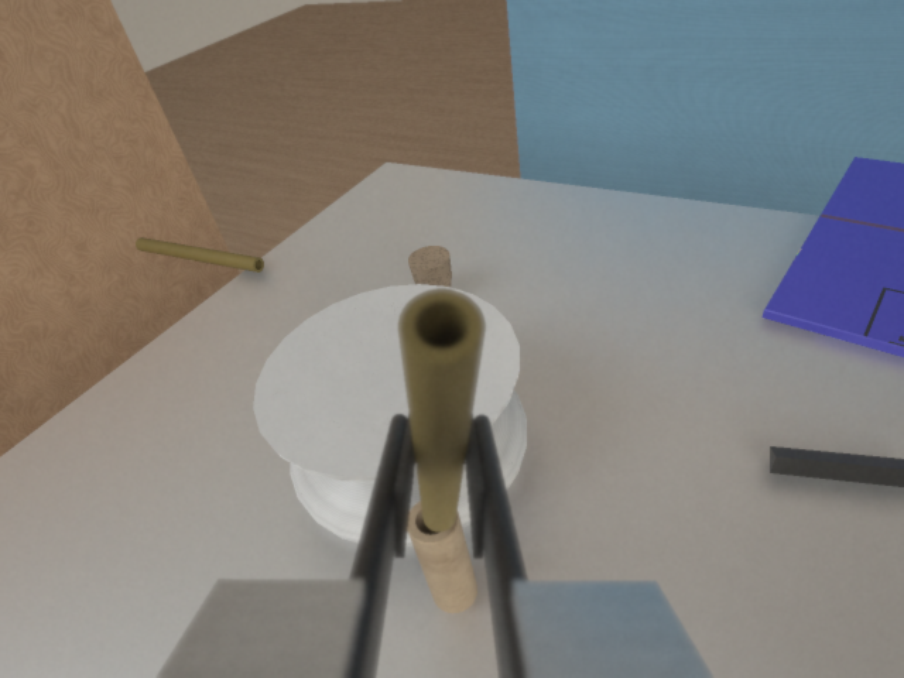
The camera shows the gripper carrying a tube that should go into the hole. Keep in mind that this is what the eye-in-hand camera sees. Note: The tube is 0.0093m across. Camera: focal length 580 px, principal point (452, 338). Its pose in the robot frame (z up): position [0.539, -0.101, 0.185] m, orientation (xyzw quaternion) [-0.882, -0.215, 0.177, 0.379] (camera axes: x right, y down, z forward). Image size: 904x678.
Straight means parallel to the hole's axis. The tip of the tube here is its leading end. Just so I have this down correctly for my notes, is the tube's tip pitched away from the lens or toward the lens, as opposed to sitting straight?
Away
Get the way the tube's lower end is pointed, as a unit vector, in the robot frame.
[-0.33, 0.23, -0.91]
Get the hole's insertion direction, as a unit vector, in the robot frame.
[0.00, 0.00, -1.00]
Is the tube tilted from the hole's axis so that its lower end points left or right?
Left
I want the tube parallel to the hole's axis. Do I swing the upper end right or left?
Left
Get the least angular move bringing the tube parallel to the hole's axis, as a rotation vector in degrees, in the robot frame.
[-14, -19, 0]
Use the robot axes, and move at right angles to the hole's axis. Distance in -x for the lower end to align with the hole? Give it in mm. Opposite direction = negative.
+2.9
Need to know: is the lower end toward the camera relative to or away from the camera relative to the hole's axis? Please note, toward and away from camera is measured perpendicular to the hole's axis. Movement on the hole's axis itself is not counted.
Toward
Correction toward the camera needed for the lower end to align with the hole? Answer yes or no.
No
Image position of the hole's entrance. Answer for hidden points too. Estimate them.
(432, 519)
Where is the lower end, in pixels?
(439, 514)
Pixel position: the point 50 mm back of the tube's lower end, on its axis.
(440, 466)
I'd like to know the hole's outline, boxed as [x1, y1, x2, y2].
[415, 504, 449, 534]
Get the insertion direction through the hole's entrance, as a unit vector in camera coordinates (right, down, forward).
[0.15, 0.75, 0.65]
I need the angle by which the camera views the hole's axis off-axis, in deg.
33 degrees
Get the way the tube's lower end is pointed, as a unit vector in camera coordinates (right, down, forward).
[-0.02, 0.46, 0.89]
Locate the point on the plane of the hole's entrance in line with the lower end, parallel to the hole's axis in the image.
(441, 522)
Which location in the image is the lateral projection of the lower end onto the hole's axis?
(429, 511)
